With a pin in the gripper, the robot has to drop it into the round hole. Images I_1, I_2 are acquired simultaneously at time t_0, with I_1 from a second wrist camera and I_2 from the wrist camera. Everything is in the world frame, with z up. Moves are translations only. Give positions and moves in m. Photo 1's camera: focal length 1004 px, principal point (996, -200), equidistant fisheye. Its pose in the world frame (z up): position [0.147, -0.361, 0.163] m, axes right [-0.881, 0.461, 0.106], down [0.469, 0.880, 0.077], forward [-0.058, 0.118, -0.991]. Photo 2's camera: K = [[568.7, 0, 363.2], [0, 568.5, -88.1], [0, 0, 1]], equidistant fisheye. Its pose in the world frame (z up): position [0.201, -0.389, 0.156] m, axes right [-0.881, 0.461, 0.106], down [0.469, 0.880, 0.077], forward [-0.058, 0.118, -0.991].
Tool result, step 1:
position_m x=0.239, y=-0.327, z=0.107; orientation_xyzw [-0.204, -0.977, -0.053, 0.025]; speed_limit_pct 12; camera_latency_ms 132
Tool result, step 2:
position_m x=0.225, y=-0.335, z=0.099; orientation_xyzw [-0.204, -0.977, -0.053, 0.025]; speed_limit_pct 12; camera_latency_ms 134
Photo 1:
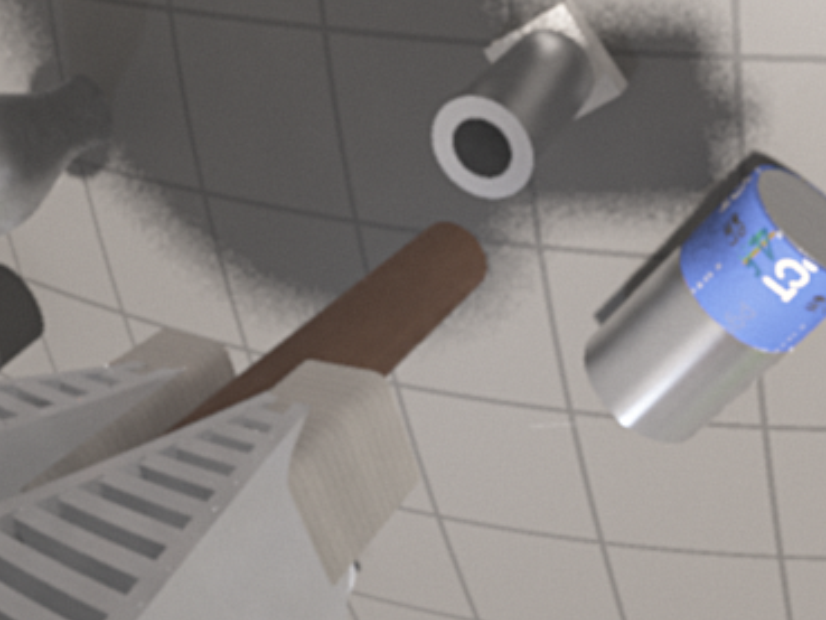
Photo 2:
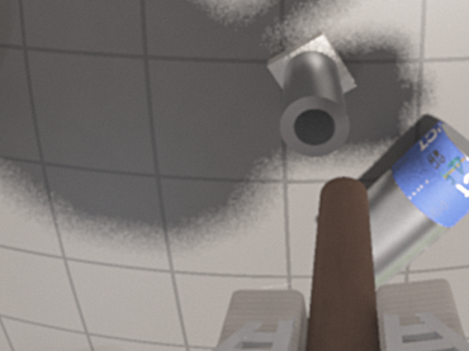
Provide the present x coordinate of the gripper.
0.225 m

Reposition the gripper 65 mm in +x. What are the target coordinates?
x=0.290, y=-0.335, z=0.099
